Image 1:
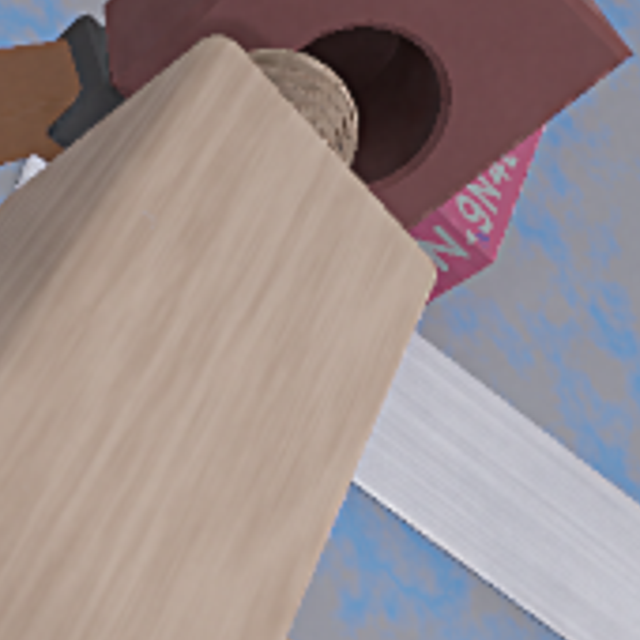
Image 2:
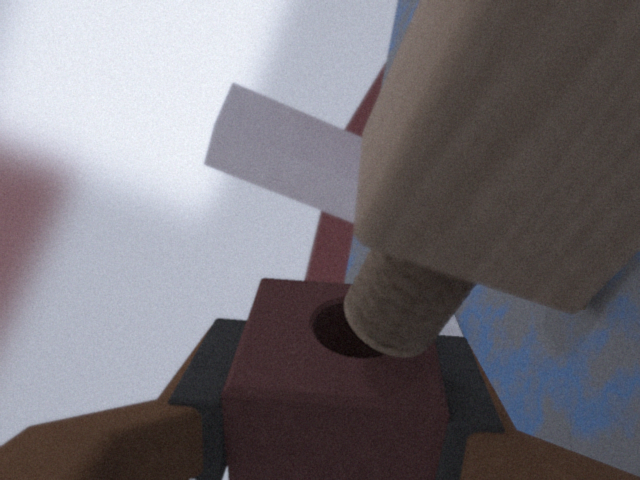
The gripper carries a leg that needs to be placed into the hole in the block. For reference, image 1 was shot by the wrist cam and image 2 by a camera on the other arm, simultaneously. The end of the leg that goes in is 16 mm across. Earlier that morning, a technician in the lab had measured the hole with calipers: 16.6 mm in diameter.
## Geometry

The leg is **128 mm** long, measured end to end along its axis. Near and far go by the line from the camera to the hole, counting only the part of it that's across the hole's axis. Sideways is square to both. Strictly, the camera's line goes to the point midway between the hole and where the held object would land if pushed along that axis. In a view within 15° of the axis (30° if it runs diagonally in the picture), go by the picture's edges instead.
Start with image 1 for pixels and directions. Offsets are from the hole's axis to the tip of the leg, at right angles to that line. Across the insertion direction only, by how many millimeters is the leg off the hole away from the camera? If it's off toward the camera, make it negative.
-5 mm
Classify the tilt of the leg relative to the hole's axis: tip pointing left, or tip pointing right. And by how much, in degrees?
Right, 20°
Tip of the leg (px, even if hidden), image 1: (273, 123)
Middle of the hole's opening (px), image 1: (351, 113)
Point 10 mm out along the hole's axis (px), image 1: (366, 153)
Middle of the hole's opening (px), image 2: (358, 324)
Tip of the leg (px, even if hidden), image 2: (387, 318)
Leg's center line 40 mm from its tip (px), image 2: (529, 95)
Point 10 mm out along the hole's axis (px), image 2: (362, 278)
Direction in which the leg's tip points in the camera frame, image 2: [-0.31, 0.72, 0.62]
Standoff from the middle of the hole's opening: 7 mm
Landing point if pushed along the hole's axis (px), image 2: (383, 353)
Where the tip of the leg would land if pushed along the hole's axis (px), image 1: (265, 95)
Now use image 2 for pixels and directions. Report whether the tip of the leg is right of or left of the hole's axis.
Right
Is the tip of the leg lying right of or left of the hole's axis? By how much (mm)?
Right, 5 mm
